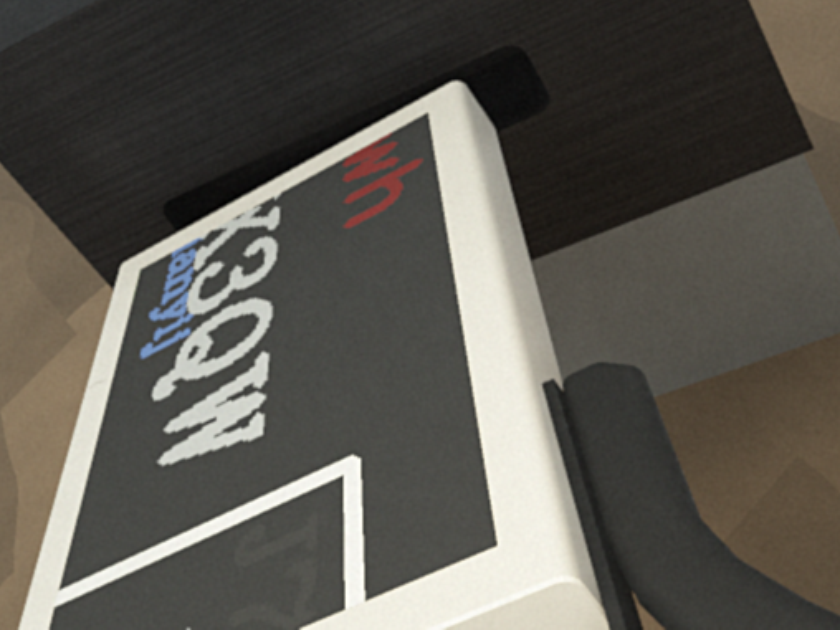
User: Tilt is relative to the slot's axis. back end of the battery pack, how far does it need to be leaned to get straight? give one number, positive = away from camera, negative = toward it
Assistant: +6.1°
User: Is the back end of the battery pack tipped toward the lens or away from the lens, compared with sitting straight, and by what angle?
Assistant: Toward the lens, 6.1°
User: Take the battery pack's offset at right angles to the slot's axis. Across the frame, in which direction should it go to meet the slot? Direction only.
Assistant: right
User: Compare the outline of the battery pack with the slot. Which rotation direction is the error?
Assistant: Counterclockwise
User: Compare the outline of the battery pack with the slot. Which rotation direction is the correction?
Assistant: Clockwise
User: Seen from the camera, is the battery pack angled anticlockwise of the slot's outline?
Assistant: Yes
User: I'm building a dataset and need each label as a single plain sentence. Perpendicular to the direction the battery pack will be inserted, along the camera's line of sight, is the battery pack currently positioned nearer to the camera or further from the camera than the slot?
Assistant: It is positioned further from the camera.
